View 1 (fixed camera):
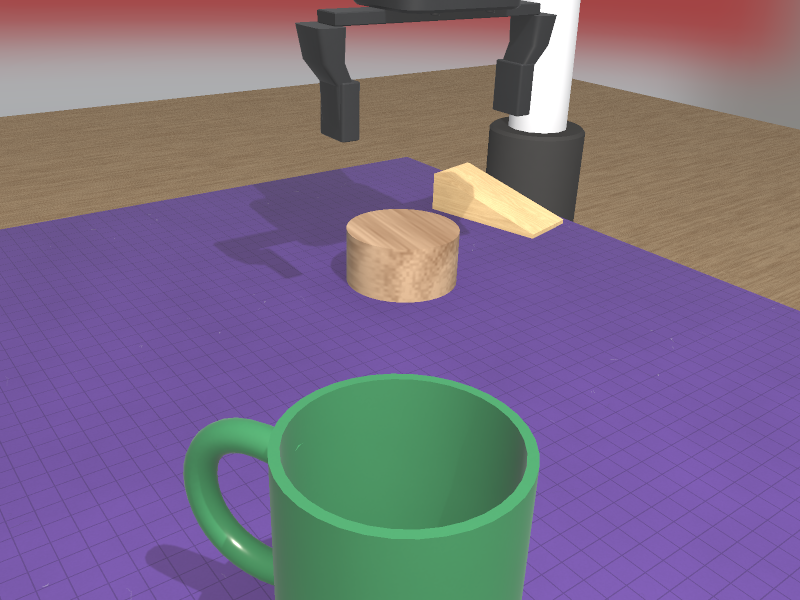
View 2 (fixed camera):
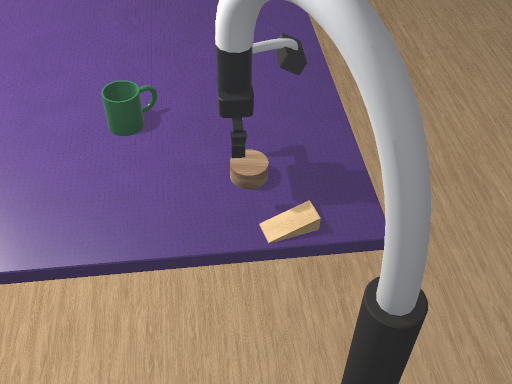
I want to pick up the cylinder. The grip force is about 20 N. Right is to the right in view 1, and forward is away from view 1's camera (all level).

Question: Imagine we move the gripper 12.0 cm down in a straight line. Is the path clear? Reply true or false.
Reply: false
